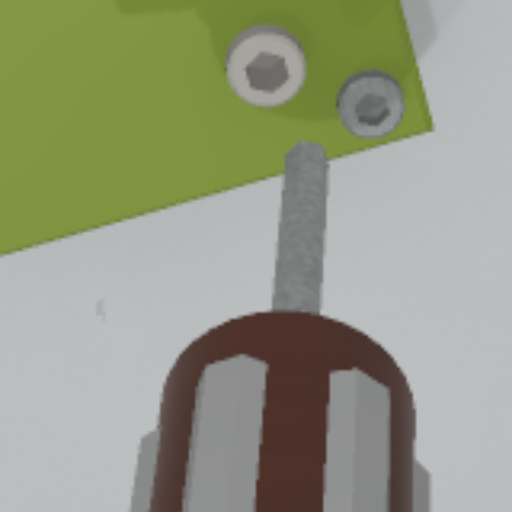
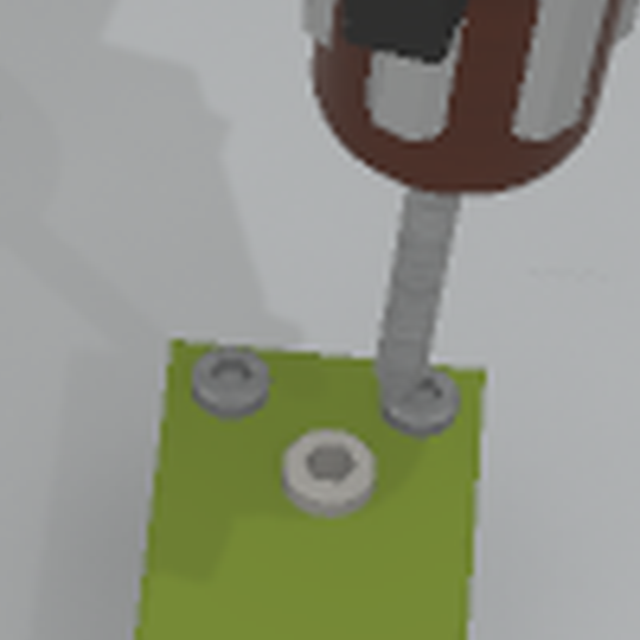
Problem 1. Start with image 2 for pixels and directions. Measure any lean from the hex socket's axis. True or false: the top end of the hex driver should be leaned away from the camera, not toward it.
True
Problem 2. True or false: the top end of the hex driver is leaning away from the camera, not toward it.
False
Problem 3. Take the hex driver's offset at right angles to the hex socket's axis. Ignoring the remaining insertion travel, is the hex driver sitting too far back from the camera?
Yes.
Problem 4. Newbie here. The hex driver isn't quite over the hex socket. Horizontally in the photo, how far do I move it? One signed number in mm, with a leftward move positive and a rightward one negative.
+4.7 mm
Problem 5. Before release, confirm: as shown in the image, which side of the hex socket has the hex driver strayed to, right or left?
Right
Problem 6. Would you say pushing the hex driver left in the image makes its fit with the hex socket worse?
No
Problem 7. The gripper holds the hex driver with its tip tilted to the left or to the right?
The tip is tilted to the left.
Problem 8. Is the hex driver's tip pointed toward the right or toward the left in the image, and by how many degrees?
Toward the left, 2°
